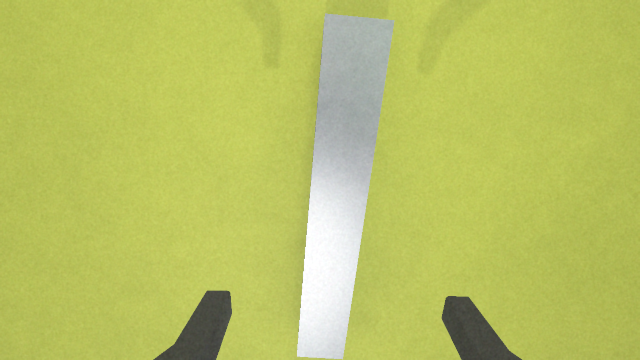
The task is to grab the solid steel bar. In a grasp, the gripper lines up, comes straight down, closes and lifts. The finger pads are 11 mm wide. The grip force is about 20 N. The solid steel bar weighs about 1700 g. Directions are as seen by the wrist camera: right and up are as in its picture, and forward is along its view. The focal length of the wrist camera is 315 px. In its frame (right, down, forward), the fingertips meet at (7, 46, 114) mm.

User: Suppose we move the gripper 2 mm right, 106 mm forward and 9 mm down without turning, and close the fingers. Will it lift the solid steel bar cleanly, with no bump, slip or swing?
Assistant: No.

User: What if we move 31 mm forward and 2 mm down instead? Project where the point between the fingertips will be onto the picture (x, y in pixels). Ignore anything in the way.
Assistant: (334, 282)
